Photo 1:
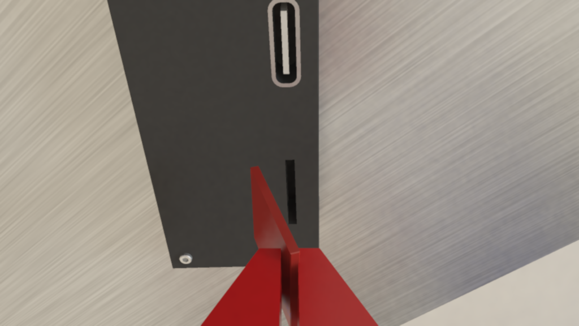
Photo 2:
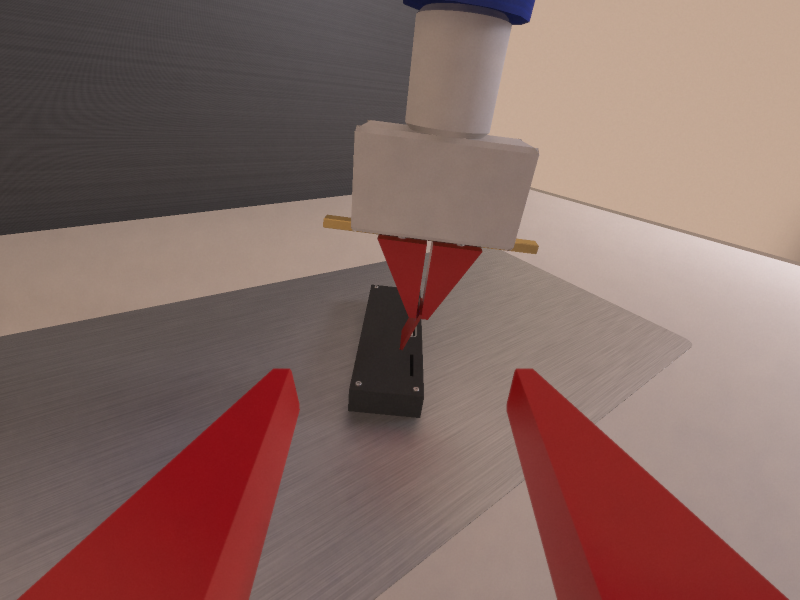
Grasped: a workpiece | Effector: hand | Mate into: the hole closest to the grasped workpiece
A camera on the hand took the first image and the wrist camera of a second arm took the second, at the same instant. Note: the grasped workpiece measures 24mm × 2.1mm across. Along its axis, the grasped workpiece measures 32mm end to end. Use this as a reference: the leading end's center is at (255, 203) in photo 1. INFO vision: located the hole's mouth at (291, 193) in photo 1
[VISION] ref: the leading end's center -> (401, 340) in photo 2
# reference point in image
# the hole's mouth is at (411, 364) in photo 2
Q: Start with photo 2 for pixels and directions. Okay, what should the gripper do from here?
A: Tilt the workpiece's rear end 18° left, pivoting on its leading end. Twist it 2° counterclockwise, as seen from its rear end. Move the workpiece 10 mm right and 8 mm closer to the camera. Then push it straight in.
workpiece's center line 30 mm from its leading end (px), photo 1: (291, 286)
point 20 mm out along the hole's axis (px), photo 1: (291, 240)
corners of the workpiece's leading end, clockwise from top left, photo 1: (250, 167), (258, 165), (261, 235), (254, 237)
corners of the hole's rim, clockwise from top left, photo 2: (410, 354), (413, 354), (413, 376), (409, 376)
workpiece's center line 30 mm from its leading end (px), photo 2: (419, 308)
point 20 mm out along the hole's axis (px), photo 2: (415, 342)
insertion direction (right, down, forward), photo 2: [-0.11, 0.86, 0.50]
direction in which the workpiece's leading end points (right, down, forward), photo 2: [-0.42, 0.78, 0.47]
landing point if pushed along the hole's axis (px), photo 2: (399, 356)
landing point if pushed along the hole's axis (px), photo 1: (258, 170)
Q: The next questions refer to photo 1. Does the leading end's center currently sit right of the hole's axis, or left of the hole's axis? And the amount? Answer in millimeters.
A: left, 10 mm
